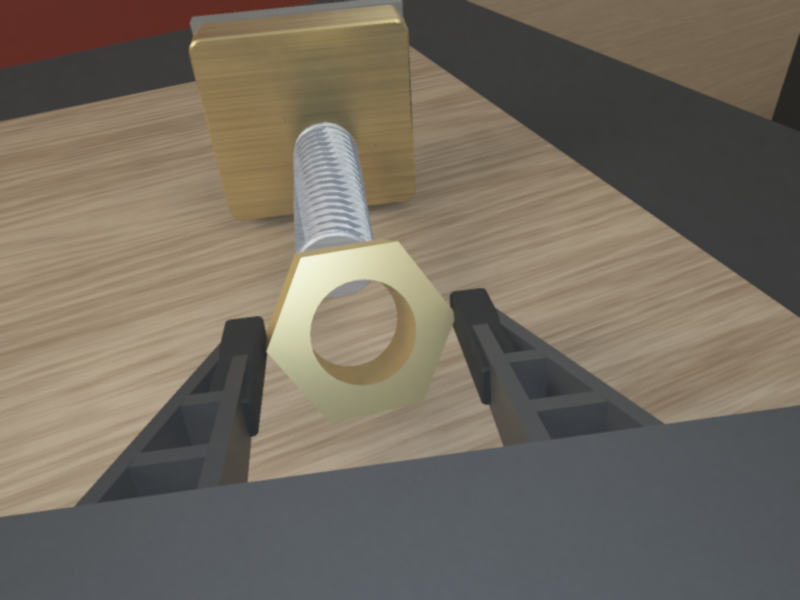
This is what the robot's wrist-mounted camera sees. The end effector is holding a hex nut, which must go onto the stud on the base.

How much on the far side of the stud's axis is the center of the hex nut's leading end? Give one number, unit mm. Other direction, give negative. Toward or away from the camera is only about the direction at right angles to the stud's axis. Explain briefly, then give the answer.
Leading end at [350, 319], stud at [336, 267]
Gap along the axis ≈ 23.3 mm
Pushed straight on, it lands at [344, 266]
Its miss has a component of 0.3 px towards the camera
Scale that way ≈ 2.83 px/mm
Offset = 0.3 / 2.83 = 0.1 mm
=> -0.1
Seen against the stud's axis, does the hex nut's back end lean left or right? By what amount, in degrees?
7° right
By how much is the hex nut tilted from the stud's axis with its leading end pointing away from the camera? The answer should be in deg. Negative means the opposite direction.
+31
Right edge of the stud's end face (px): [374, 263]
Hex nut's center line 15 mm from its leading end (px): [360, 329]
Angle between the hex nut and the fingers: 21°
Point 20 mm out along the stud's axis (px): [341, 312]
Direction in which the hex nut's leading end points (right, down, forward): [-0.21, -0.12, 0.97]
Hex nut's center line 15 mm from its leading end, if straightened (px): [355, 360]
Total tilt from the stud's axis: 32°
